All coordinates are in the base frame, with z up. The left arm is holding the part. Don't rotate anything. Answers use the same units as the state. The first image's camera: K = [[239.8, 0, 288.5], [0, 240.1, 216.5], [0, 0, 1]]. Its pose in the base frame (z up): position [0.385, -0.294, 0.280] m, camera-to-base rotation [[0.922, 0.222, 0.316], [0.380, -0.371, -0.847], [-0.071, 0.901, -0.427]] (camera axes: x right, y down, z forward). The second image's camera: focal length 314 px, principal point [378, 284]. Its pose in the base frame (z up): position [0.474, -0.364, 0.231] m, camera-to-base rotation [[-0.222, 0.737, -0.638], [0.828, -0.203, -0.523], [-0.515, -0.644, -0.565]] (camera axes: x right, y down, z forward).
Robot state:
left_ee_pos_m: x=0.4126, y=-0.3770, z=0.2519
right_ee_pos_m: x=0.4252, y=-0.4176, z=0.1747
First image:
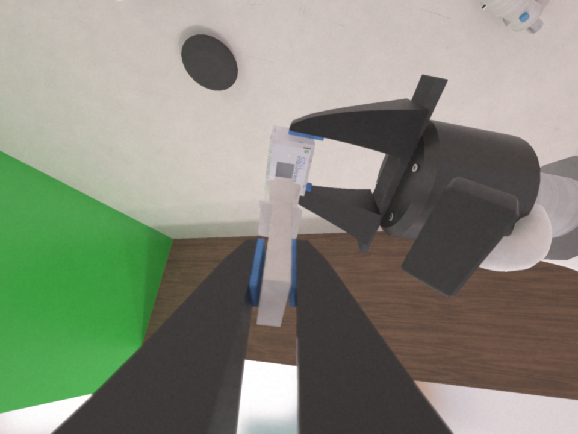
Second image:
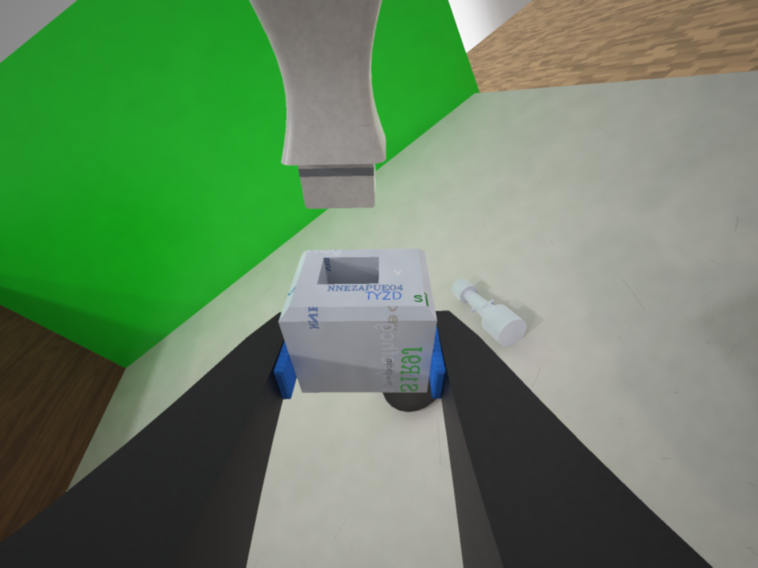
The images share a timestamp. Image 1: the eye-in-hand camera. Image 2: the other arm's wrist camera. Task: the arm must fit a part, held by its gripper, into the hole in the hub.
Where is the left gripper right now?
x=0.4126, y=-0.3770, z=0.2519
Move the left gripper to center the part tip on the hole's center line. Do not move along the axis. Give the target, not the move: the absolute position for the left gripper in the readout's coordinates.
x=0.4130, y=-0.3770, z=0.2520
